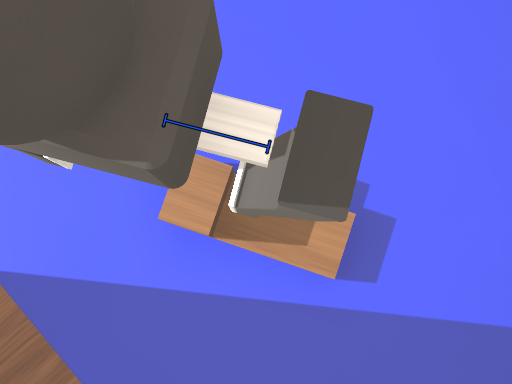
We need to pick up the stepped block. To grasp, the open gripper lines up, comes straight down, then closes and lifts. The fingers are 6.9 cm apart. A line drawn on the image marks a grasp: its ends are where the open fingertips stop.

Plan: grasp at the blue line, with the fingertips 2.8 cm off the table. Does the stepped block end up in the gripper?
No
